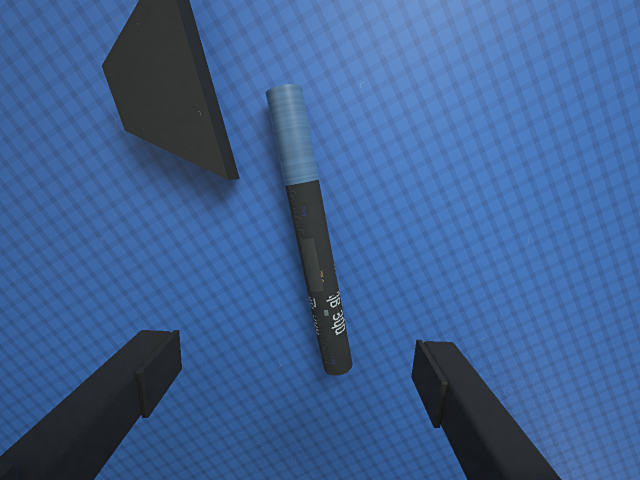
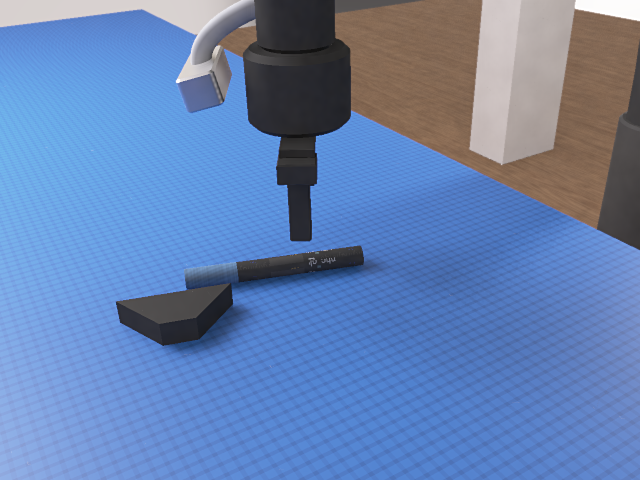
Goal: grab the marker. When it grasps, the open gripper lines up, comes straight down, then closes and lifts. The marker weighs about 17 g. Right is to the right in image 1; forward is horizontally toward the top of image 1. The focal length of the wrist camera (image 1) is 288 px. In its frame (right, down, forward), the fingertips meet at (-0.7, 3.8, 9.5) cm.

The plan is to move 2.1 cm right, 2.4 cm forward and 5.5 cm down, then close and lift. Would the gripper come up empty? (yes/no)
no
